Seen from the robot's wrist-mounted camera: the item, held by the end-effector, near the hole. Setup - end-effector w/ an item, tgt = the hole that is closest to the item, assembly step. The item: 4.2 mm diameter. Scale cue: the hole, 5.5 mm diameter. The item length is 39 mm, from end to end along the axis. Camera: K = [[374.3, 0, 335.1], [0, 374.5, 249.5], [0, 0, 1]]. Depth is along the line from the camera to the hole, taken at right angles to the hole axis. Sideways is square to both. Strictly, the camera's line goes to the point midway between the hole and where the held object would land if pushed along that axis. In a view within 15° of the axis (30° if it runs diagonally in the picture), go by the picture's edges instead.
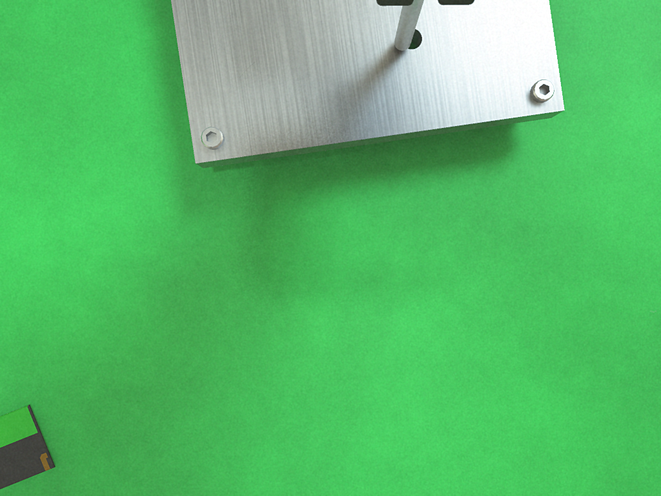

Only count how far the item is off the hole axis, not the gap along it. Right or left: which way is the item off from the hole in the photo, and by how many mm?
Left, 2 mm
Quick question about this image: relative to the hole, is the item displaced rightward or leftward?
It's displaced leftward.
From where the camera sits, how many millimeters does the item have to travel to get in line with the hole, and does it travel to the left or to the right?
2 mm, to the right
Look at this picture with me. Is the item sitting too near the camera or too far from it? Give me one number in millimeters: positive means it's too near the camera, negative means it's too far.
+2 mm
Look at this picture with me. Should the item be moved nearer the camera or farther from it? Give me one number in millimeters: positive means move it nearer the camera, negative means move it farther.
-2 mm
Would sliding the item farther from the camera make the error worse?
No
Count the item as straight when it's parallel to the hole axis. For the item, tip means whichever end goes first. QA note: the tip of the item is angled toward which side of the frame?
Right
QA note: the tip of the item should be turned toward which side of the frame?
Left
